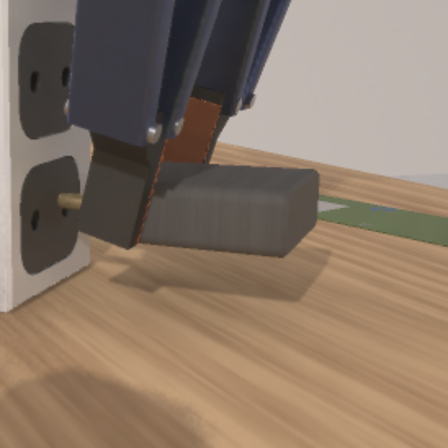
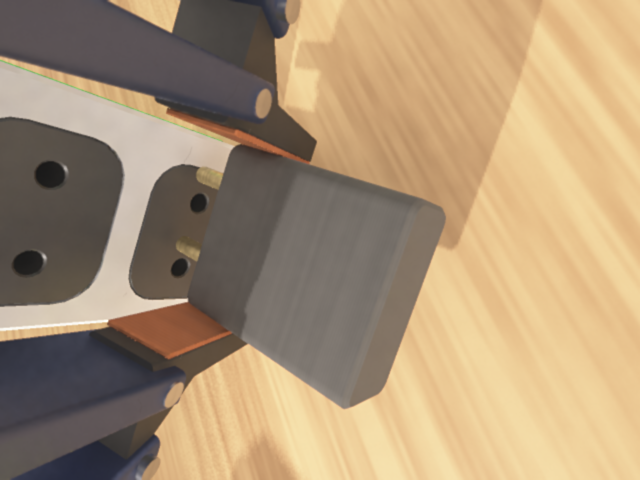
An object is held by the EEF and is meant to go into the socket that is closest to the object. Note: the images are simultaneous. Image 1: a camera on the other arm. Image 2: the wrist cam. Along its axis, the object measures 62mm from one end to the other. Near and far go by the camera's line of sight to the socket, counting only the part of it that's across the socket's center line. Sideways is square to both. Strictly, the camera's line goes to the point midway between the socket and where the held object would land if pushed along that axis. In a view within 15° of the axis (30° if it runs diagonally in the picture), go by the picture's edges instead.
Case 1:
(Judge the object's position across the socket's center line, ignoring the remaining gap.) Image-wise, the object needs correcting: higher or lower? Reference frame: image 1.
Lower

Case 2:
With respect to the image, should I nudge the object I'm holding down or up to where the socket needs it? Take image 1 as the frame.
down

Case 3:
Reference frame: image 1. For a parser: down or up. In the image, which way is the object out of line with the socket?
up

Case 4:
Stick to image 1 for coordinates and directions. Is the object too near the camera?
No

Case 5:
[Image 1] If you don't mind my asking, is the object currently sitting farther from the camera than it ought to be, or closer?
farther

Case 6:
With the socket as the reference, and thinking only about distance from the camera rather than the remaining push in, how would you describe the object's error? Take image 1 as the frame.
Further from the camera than the target
